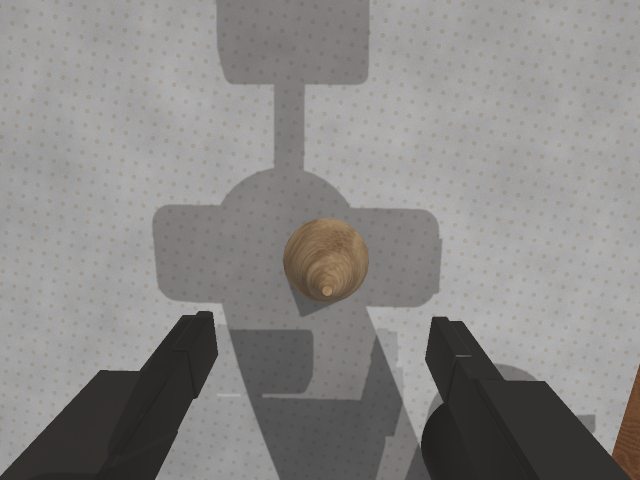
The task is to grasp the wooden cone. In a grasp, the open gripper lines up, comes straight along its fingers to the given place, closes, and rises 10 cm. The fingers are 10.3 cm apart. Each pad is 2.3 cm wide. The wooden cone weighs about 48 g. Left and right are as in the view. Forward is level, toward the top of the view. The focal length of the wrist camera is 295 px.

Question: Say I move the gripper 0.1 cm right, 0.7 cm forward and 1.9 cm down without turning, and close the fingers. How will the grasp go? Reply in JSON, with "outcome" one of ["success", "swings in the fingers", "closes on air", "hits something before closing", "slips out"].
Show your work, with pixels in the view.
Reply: Open fingertips: (229, 306) and (417, 311)
Their height above the table: 4.6 cm
Way in: clear.
The fingers overlap it by 0.8 cm from their tips.
They meet a corner or a slope.
That's too steep for friction to hold.
Answer: {"outcome": "slips out"}

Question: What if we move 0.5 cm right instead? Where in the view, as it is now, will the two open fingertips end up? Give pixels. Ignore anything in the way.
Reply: (225, 333) and (437, 338)

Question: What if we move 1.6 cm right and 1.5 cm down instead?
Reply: (255, 322) and (447, 327)

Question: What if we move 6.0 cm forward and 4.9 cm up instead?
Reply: (151, 208) and (491, 215)

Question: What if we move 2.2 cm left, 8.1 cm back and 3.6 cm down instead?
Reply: (205, 433) and (368, 437)

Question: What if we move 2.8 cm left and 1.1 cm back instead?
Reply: (159, 355) and (369, 360)

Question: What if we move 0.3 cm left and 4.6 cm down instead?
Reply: (237, 304) and (398, 308)
